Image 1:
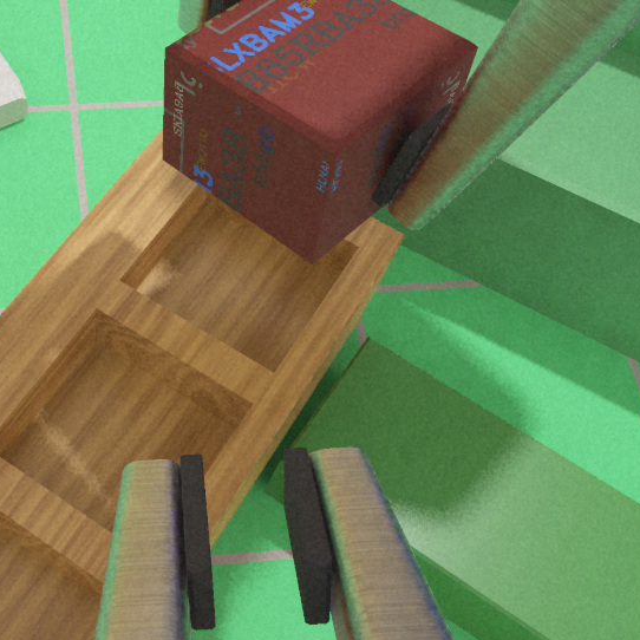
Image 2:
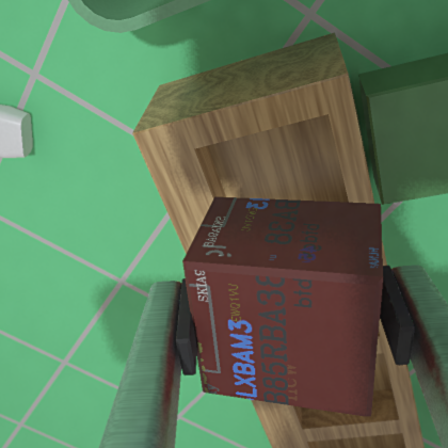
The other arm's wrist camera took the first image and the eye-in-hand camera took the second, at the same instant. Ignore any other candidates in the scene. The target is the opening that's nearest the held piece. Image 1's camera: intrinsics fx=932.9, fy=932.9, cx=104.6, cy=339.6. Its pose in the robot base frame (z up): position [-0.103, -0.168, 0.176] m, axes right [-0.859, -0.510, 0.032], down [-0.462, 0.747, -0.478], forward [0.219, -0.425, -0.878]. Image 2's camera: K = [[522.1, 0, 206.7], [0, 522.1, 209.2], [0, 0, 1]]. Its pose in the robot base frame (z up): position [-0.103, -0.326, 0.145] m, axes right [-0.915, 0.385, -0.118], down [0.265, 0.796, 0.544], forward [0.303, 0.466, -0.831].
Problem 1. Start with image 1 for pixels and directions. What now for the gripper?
Swing the held piece's rear end 6 degrees to the right and 6 degrees toward the viewer, pivoting on its leading end. Turn it 13 degrees anticlockwise, as seen from its rear end. Shift the held piece 4.2 mm to the left. Then push it straight in.

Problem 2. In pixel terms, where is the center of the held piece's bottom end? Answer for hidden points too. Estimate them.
(298, 164)

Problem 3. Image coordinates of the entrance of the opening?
(241, 263)

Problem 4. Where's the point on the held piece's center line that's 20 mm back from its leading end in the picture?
(318, 55)

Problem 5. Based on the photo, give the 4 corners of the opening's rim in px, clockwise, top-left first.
(212, 166), (359, 246), (274, 372), (119, 280)

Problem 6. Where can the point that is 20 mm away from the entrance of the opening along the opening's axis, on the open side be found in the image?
(260, 196)

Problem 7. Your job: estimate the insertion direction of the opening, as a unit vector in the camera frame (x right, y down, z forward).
[-0.03, 0.48, 0.88]

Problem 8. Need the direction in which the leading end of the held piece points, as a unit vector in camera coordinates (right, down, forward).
[0.03, 0.59, 0.81]

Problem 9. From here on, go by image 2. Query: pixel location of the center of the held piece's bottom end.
(296, 263)

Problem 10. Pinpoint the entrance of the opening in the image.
(276, 189)

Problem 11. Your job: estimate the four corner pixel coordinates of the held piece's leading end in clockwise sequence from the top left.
(221, 198), (375, 205), (366, 324), (232, 310)

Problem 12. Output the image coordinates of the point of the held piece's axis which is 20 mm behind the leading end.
(281, 336)

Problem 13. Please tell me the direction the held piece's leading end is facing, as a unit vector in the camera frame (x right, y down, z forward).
[0.26, -0.51, 0.82]

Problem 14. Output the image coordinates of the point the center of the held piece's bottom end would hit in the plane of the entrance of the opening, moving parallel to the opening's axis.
(293, 184)

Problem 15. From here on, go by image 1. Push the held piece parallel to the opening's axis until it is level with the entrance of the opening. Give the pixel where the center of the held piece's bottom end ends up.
(262, 272)

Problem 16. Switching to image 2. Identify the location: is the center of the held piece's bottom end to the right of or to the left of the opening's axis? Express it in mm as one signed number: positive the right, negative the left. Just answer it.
4.0

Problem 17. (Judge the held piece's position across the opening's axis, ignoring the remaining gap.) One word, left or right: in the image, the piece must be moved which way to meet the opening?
left
